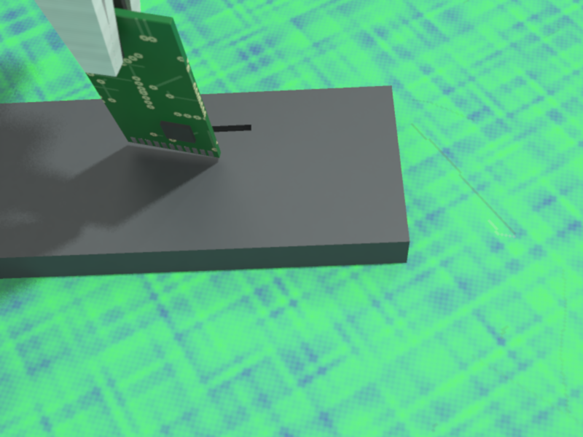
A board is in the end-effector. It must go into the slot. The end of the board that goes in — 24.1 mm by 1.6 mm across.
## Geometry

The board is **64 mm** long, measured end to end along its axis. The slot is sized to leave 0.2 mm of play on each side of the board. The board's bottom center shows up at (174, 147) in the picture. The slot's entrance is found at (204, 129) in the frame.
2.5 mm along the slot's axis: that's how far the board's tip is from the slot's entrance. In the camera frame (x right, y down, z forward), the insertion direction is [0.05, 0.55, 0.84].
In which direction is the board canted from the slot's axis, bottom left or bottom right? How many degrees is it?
right, 4°
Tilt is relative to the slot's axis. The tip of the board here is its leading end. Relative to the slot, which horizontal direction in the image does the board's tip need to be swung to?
Left
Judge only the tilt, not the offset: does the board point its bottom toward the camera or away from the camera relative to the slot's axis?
away
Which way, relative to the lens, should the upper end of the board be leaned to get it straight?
Away from the lens
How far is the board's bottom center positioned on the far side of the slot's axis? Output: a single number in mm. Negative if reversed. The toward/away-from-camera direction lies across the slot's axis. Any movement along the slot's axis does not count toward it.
-5.7
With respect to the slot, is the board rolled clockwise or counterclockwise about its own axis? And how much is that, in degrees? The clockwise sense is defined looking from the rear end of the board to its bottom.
clockwise, 14°
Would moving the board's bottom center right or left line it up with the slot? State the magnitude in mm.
right, 8.5 mm
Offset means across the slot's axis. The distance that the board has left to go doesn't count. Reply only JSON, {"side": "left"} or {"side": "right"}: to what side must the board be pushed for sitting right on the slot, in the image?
{"side": "right"}
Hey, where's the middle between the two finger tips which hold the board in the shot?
(113, 46)
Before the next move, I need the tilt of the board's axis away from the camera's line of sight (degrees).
25°
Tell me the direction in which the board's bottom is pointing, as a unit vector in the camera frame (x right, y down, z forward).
[0.06, 0.30, 0.95]
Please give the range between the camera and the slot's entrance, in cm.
21.4 cm
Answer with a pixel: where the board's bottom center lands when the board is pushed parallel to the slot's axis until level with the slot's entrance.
(176, 153)
